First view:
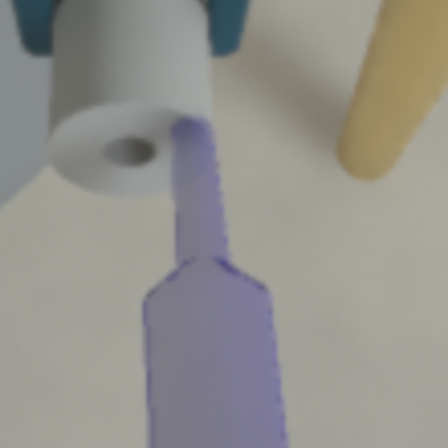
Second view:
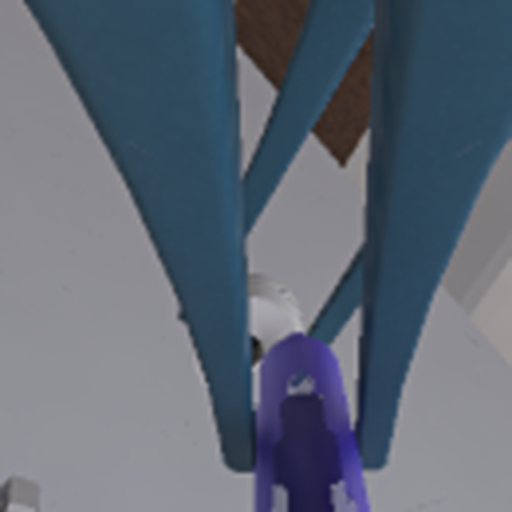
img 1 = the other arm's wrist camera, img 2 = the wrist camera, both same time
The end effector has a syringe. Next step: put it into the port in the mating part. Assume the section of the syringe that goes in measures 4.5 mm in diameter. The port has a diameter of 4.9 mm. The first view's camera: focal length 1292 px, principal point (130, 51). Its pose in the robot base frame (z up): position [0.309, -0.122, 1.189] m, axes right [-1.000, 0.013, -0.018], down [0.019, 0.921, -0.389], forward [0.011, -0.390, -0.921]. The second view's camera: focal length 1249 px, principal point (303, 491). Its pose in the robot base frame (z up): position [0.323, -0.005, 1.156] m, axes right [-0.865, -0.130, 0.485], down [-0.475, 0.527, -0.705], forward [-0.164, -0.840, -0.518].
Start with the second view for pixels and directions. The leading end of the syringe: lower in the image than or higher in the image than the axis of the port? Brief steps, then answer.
Tip at (296, 344), port at (245, 350)
Gap along the axis ≈ 0.4 mm
Pushed straight in, it lands at (296, 343)
Its miss has a component of 7.2 px toward the top of the picture
Scale that way ≈ 7.03 px/mm
Offset = 7.2 / 7.03 = 1.0 mm
So: higher

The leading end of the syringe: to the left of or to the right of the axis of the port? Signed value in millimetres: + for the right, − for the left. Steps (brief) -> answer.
Tip at (296, 344), port at (245, 350)
Gap along the axis ≈ 0.4 mm
Pushed straight in, it lands at (296, 343)
Its miss has a component of 50.8 px to the right
Scale that way ≈ 7.18 px/mm
Offset = 50.8 / 7.18 = 7.1 mm
So: 7.1

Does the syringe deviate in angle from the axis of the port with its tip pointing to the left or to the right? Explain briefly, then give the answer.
Tip at (296, 344)
50 mm back along its center line: (306, 457)
If it were straight, that would be at (293, 440)
The difference has a component of 13.0 px to the right
At about 9.9 px/mm, that's 13.0 / 9.9 = 1.3 mm
Its tail end leans asin(1.3 / 50) = 1° that way, so its tip points to the left
So: left

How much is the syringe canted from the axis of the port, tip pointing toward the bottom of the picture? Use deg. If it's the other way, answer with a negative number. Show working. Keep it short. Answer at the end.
Tip at (296, 344)
50 mm back along its center line: (306, 457)
If it were straight, that would be at (293, 440)
The difference has a component of 17.5 px toward the bottom of the picture
At about 9.46 px/mm, that's 17.5 / 9.46 = 1.8 mm
Its tail end leans asin(1.8 / 50) = 2° that way, so its tip points toward the top of the picture
So: -2
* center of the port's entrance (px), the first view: (130, 152)
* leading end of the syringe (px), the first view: (192, 127)
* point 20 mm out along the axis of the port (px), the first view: (129, 352)
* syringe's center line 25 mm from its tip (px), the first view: (213, 393)
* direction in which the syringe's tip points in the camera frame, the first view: [-0.04, -0.79, 0.61]
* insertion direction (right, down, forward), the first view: [0.00, -0.78, 0.63]
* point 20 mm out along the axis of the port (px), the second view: (238, 382)
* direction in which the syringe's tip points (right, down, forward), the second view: [-0.03, -0.34, 0.94]
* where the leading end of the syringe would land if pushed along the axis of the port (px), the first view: (191, 123)

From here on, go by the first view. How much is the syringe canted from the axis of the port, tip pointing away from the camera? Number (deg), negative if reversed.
-1
